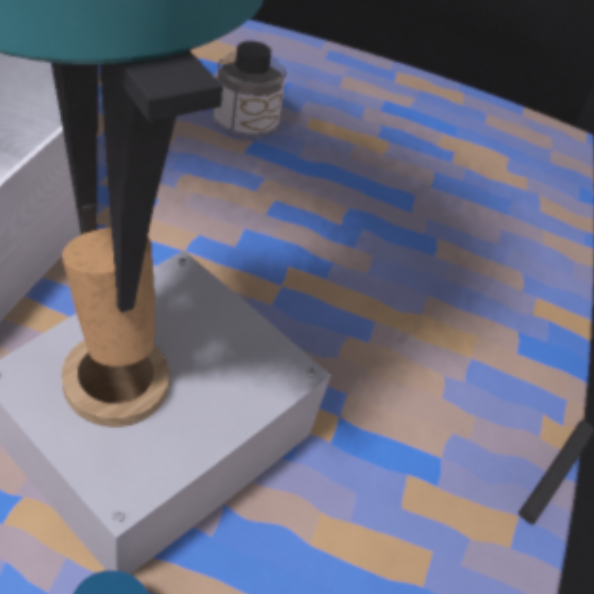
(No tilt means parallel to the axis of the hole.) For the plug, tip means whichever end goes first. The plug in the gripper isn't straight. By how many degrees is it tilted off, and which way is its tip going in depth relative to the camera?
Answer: 15°, tip toward the camera
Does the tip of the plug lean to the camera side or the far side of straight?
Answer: It leans to the camera side, by 15°.
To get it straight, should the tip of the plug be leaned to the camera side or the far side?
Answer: Lean it 15° to the far side.
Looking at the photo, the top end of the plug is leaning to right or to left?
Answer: left
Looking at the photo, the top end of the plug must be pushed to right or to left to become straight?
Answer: right
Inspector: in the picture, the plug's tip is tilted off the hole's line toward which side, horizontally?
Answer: Right
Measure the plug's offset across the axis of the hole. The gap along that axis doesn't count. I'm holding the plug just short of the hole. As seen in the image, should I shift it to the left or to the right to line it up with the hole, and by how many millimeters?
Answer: To the left, 2 mm
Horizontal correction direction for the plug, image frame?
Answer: left
